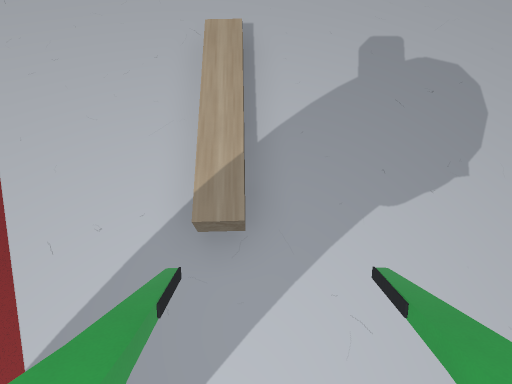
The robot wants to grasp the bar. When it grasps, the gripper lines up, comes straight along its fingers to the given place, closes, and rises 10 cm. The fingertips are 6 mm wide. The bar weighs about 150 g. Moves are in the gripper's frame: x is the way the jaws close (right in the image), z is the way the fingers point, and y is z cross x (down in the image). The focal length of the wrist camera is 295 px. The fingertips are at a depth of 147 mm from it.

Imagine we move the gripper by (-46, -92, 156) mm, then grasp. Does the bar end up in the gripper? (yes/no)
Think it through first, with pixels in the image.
Open fingertips: (168, 110) and (267, 110)
Their height above the table: 16 mm
Way in: clear.
The fingers overlap it by 14 mm from their tips.
Width at the pads: 40 mm
Once gripped, the pads press on it head-on.
Weight: about 150 g
Center of mass: (222, 111)
The pads can hold that.
Answer: yes
